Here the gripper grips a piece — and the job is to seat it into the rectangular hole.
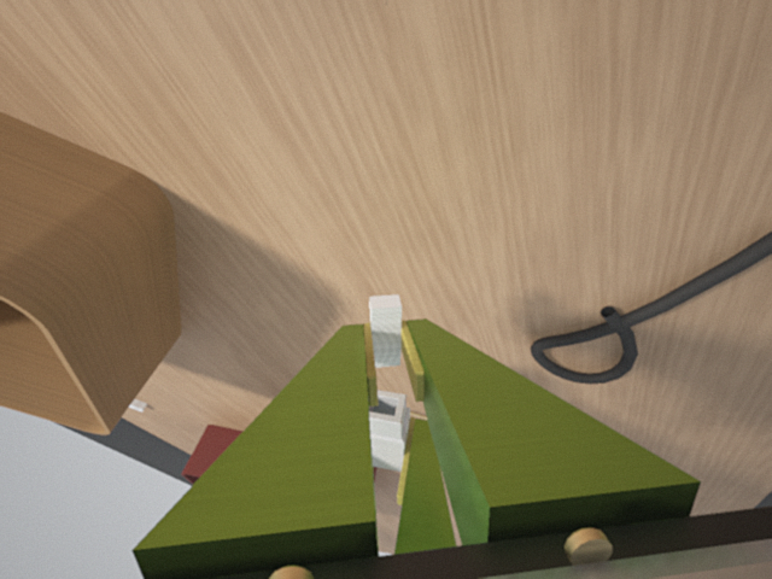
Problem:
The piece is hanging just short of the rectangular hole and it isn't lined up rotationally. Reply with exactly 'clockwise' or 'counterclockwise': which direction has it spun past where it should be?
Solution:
counterclockwise
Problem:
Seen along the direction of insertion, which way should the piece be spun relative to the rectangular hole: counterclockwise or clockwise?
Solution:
It should be spun clockwise.
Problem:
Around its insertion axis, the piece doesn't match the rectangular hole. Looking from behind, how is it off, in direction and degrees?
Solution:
Counter-clockwise by 17.6°
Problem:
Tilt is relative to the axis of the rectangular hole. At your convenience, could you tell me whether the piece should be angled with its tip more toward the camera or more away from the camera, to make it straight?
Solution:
Away
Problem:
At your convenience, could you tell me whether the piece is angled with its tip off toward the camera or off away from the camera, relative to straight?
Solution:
Toward
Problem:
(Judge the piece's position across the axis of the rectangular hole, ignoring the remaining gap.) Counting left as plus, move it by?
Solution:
1 mm
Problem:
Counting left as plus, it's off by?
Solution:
-1 mm
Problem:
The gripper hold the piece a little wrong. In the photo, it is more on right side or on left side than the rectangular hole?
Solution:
Right side
